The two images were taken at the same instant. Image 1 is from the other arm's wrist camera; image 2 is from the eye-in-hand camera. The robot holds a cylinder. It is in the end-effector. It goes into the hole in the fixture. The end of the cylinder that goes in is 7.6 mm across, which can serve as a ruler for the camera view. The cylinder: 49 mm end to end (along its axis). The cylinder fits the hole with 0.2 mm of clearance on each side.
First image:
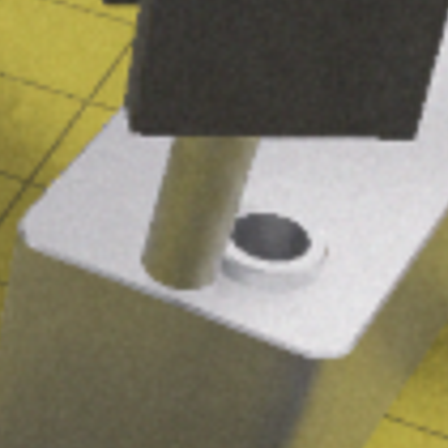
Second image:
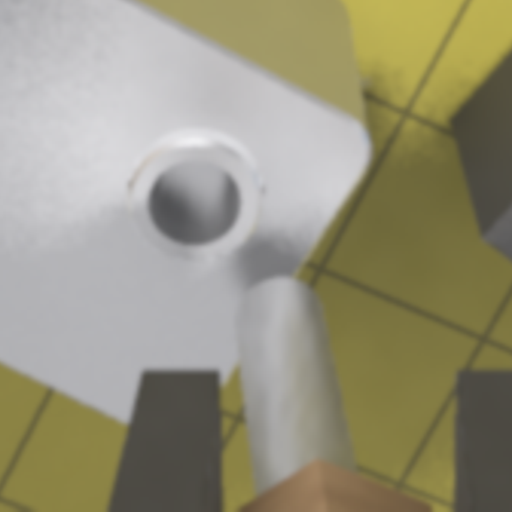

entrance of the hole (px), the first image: [270, 237]
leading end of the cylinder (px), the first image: [180, 263]
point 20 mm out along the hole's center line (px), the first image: [313, 68]
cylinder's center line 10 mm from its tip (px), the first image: [202, 185]
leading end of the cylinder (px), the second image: [279, 318]
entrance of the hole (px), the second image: [194, 203]
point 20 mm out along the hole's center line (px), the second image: [188, 336]
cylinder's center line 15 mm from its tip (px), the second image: [296, 421]
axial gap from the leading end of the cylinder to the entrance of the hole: 1.8 mm
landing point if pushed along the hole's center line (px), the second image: [278, 306]
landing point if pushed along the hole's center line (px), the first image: [177, 278]
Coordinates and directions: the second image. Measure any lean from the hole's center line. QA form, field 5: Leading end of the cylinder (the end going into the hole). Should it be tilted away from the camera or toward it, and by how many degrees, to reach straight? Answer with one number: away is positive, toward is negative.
-2°
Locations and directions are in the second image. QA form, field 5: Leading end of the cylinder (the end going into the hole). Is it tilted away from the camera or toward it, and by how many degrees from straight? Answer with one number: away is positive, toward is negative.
2°
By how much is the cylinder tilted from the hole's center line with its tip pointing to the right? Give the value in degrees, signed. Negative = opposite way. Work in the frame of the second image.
-4
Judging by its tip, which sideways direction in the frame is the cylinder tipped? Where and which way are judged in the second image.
Left
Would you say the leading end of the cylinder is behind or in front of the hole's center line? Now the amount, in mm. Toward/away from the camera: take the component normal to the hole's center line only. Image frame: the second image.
9.9 mm behind
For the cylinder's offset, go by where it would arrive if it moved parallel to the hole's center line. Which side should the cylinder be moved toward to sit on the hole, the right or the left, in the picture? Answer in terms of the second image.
left
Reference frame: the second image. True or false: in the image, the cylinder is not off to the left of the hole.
True
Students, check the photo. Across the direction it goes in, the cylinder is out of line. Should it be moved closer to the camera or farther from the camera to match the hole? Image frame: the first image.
Farther
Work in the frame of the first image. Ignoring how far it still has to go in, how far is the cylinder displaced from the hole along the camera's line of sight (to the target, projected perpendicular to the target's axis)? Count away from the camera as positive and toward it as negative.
-9.5 mm
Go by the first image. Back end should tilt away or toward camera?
away
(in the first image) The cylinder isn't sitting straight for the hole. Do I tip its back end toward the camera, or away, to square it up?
Away
